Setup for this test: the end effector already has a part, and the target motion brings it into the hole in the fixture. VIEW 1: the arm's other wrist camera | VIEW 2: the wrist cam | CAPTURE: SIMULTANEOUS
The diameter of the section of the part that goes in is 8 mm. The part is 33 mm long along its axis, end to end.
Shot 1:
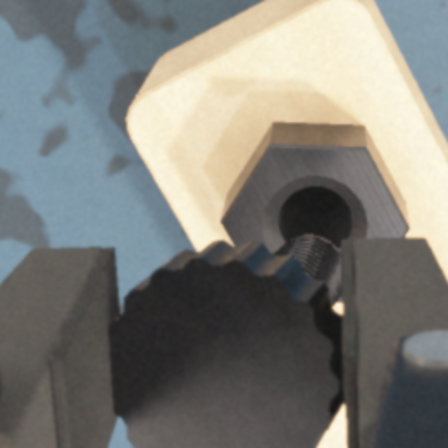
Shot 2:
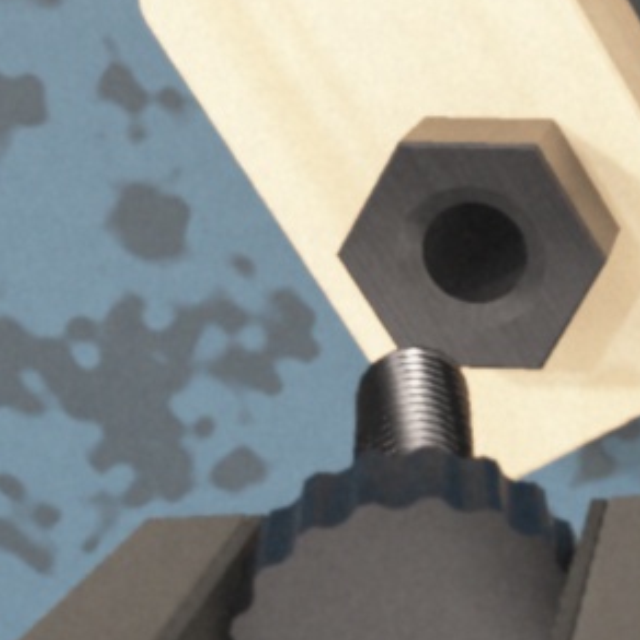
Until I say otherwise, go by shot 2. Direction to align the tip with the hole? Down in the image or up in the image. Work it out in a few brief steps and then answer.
Tip at (413, 395), hole at (470, 258)
Gap along the axis ≈ 24.2 mm
Pushed straight in, it lands at (475, 295)
Its miss has a component of 36.2 px down in the image
Scale that way ≈ 11.55 px/mm
Offset = 36.2 / 11.55 = 3.1 mm
Answer: up
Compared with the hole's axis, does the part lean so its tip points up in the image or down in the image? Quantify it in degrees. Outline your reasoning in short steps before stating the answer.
Tip at (413, 395)
30 mm back along its center line: (416, 626)
If it were straight, that would be at (295, 587)
The difference has a component of 45.7 px down in the image
At about 16.7 px/mm, that's 45.7 / 16.7 = 2.7 mm
Its rear end leans asin(2.7 / 30) = 5° that way, so its tip points up in the image
Answer: up, 5°
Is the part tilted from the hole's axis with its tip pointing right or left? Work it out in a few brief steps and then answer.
Tip at (413, 395)
30 mm back along its center line: (416, 626)
If it were straight, that would be at (295, 587)
The difference has a component of 114.1 px right
At about 18.46 px/mm, that's 114.1 / 18.46 = 6.2 mm
Its rear end leans asin(6.2 / 30) = 12° that way, so its tip points left
Answer: left
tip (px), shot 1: (310, 271)
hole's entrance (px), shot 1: (315, 226)
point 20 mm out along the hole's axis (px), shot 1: (312, 286)
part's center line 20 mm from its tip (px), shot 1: (260, 328)
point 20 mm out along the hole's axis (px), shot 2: (420, 334)
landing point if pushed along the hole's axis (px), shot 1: (313, 200)
